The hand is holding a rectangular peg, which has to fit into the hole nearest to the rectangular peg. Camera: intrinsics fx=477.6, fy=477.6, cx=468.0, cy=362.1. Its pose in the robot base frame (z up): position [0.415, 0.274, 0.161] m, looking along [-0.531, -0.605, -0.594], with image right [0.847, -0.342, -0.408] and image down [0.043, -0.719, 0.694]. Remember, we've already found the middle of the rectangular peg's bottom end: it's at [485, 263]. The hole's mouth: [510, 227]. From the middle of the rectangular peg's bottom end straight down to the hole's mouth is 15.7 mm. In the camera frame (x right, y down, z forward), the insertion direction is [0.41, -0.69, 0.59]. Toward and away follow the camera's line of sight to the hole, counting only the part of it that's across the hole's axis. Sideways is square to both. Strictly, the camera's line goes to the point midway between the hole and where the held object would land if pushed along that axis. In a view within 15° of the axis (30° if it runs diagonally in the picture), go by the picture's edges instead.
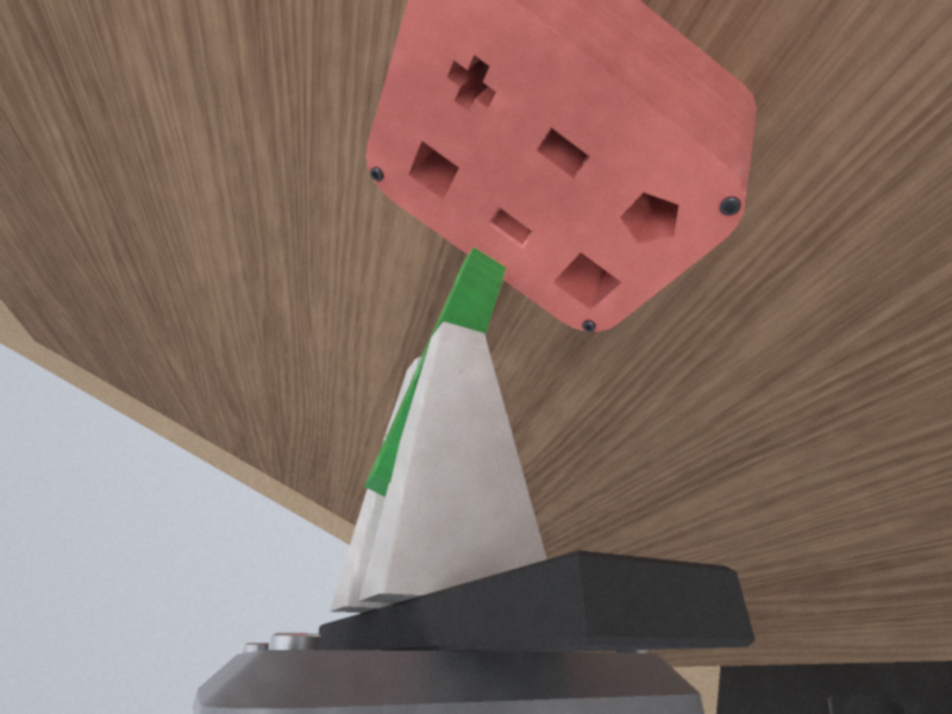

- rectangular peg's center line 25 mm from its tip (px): [463, 320]
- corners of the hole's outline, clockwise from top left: [499, 209], [531, 232], [521, 246], [490, 223]
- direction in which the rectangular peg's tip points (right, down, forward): [0.22, -0.66, 0.71]
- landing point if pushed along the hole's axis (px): [506, 232]
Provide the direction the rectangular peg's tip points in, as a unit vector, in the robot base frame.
[-0.22, -0.03, -0.97]
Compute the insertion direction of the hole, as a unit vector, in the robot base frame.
[0.00, 0.00, -1.00]
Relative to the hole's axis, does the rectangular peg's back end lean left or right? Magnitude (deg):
right, 7.3 deg
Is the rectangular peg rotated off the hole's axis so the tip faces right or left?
left
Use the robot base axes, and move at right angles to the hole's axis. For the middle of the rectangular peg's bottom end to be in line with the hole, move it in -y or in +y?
+y
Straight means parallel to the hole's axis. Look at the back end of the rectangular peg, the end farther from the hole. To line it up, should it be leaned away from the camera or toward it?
Away
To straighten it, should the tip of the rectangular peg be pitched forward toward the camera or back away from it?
The tip should be pitched forward toward the camera.
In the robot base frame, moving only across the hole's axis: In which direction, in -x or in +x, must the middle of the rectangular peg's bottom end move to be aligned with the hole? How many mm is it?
+x, 1.7 mm
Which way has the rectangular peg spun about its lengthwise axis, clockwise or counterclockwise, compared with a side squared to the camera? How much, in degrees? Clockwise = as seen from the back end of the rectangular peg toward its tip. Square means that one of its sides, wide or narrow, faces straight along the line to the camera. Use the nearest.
clockwise, 12.5 deg
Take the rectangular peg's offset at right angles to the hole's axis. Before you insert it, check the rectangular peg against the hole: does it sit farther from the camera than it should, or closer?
Farther
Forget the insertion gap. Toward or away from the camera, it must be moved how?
Toward the camera
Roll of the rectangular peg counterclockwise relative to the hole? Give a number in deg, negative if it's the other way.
-1.2
